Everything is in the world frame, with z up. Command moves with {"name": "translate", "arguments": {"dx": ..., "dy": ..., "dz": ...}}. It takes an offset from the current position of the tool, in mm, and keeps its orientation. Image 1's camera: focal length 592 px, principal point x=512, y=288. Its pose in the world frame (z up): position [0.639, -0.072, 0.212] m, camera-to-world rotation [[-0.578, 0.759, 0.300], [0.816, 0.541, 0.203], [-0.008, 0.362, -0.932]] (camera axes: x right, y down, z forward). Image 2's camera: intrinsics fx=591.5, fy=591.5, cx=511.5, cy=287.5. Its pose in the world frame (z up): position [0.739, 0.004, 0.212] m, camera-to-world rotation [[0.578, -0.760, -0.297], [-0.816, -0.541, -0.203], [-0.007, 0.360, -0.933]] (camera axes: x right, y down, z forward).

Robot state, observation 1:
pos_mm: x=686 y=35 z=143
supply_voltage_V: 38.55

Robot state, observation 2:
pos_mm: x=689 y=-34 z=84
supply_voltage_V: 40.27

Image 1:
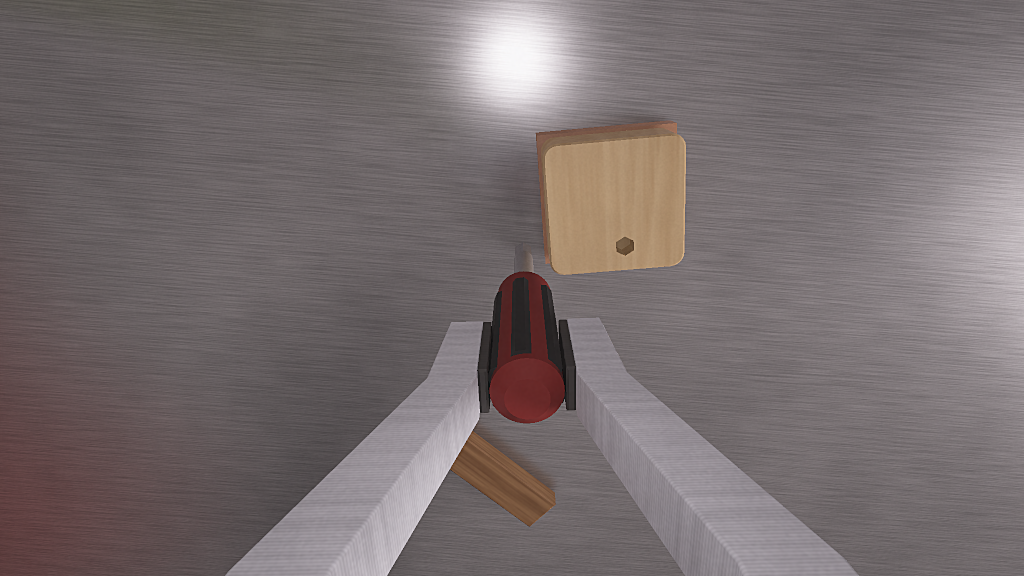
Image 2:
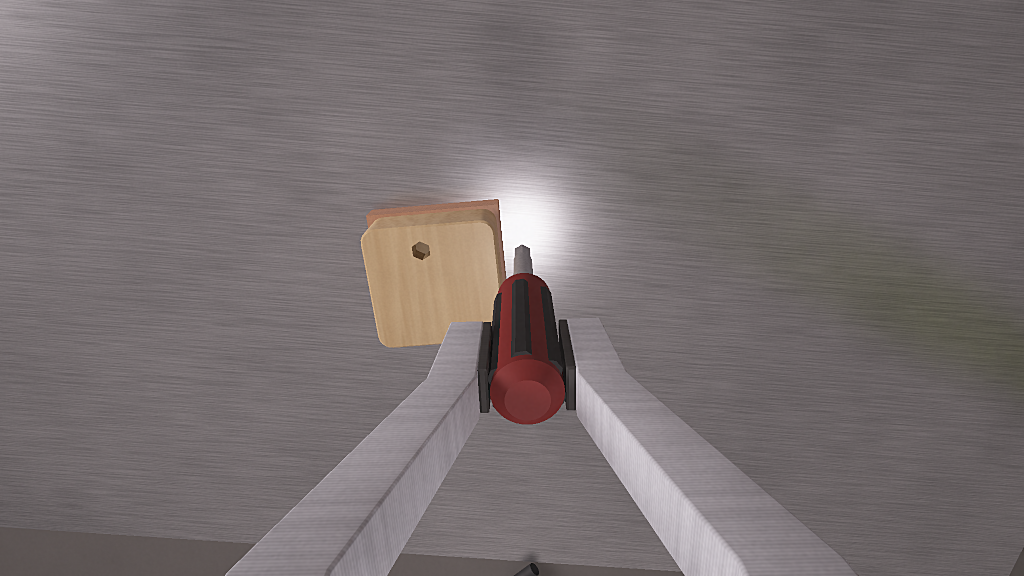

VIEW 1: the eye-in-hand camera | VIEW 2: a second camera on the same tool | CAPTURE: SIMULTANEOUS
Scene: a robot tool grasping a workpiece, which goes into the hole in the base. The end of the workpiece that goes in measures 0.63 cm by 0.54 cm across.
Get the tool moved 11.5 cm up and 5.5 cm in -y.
{"name": "translate", "arguments": {"dx": 0, "dy": -55, "dz": 115}}

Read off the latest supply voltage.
40.27 V

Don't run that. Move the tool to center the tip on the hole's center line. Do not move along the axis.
{"name": "translate", "arguments": {"dx": -21, "dy": 29, "dz": 0}}
